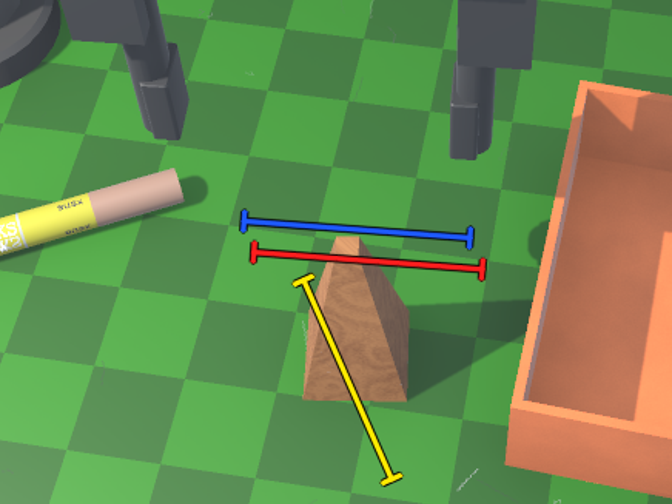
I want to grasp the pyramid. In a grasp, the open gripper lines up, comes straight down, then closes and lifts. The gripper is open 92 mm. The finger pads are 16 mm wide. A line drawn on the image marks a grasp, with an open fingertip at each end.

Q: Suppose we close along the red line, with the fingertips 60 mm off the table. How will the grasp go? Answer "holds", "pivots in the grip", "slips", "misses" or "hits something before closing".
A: holds
